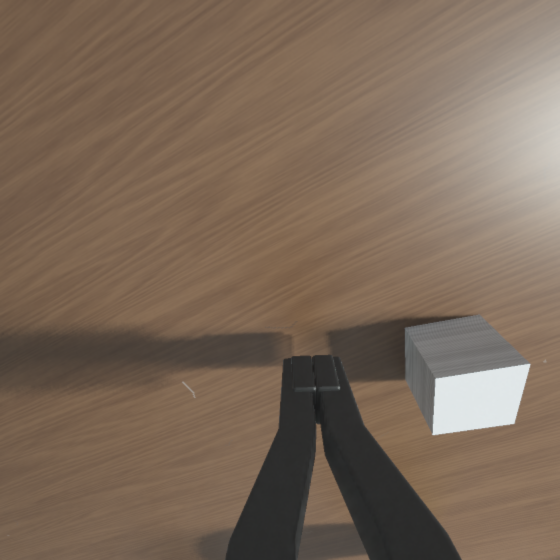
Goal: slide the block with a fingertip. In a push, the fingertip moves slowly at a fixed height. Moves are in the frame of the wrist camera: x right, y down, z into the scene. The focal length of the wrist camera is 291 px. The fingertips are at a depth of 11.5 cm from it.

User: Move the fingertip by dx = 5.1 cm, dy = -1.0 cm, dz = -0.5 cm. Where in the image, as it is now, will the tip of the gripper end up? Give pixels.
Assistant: (447, 350)

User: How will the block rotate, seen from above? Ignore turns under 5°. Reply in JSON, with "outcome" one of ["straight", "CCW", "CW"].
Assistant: {"outcome": "CW"}

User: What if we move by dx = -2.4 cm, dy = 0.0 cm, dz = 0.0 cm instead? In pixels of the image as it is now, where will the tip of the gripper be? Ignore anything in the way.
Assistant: (251, 372)
